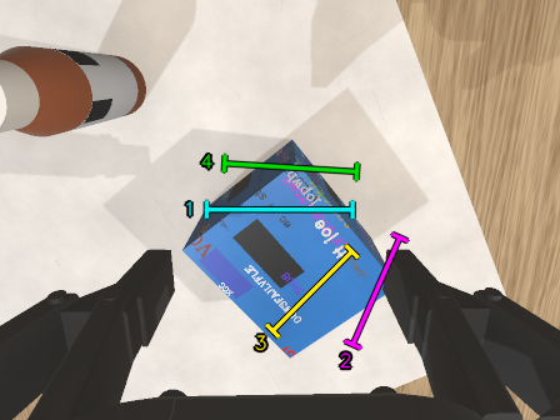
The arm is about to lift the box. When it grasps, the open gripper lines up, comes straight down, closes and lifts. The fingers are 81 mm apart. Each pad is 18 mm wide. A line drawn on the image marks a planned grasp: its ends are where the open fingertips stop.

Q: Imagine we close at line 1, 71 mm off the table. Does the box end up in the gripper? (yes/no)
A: no
